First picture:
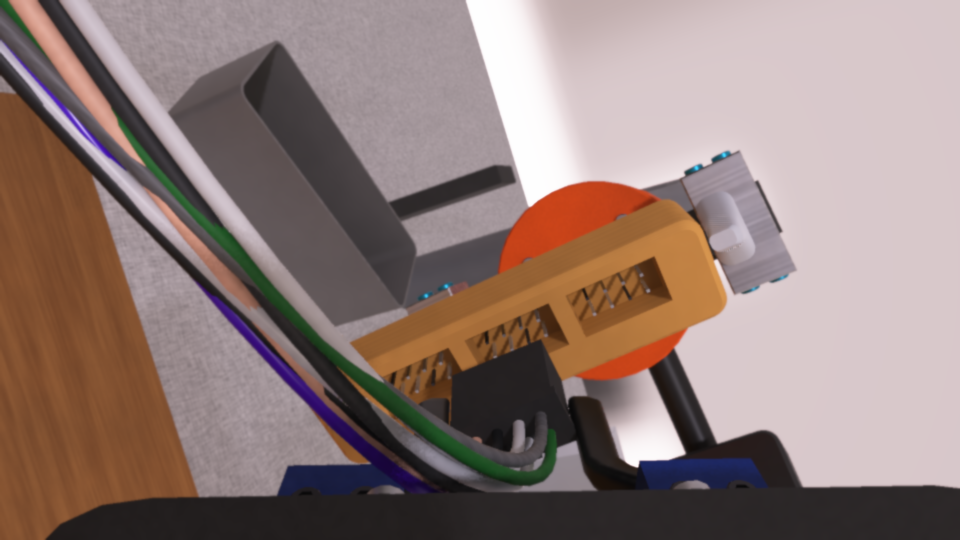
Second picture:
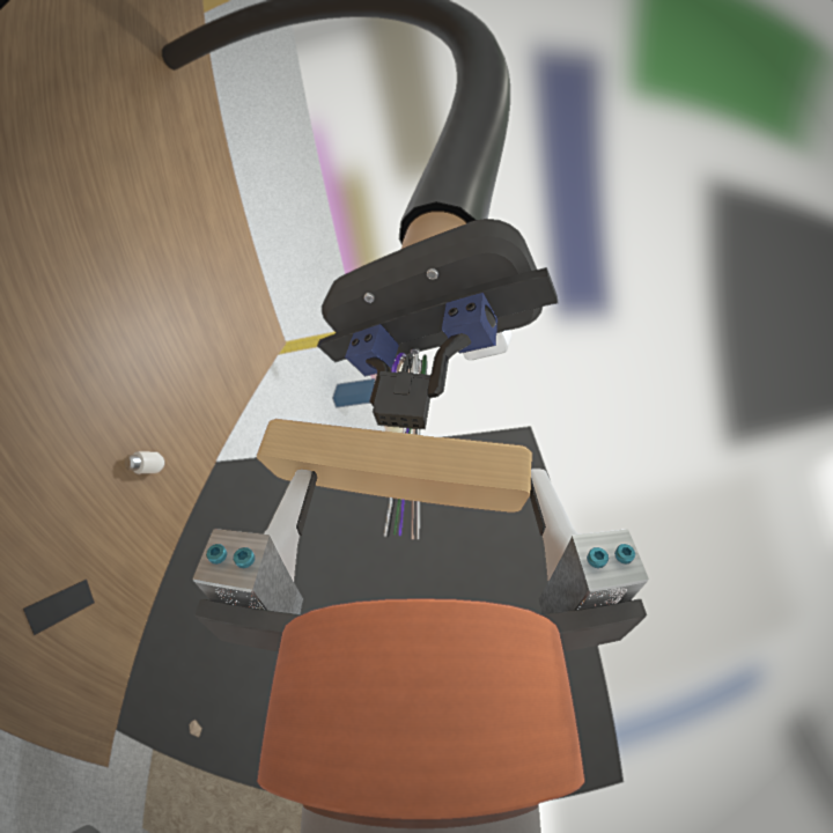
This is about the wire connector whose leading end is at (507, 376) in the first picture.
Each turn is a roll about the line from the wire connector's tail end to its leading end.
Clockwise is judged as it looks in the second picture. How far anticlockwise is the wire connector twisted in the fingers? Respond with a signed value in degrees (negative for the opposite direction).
-25
